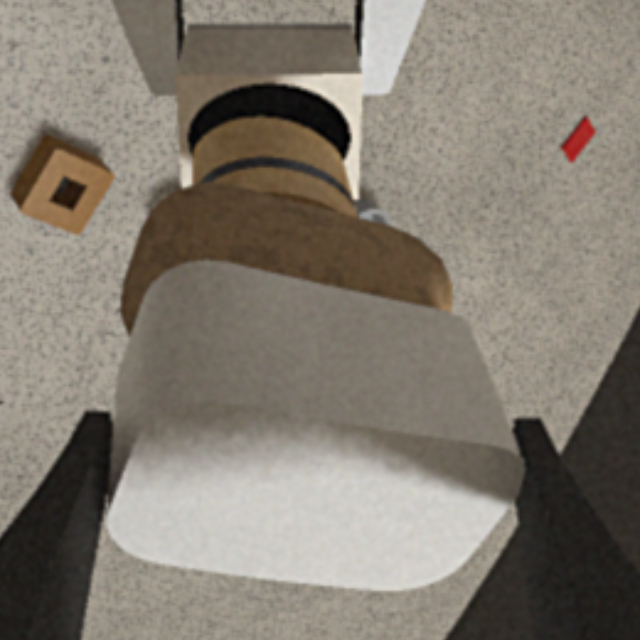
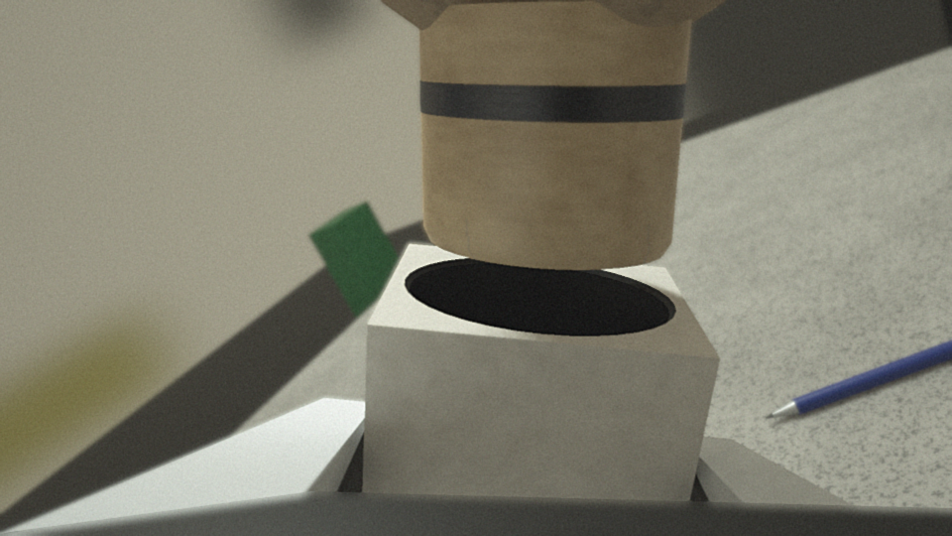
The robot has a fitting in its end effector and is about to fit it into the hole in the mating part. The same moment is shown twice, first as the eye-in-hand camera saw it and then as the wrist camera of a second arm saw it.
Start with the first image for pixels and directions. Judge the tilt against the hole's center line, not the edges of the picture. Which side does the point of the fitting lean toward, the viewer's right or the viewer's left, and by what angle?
The viewer's left, 4°
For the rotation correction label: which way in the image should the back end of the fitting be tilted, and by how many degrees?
Left, 4°
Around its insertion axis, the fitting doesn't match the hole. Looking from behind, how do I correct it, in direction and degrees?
Counter-clockwise by 20°
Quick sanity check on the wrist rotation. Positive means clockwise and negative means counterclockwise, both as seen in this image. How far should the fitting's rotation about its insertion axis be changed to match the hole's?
-20°
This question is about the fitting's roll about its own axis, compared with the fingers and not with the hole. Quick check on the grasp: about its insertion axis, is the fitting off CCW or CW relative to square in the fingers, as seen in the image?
CW
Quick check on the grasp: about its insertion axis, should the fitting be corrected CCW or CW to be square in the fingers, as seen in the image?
CCW
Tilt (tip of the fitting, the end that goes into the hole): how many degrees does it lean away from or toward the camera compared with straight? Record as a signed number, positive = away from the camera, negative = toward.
-2°
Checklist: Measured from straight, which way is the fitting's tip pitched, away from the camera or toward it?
The tip is pitched 2° toward the camera.
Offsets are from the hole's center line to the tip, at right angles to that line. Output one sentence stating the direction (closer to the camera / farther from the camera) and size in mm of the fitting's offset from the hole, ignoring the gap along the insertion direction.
The fitting is 3.6 mm farther from the camera.
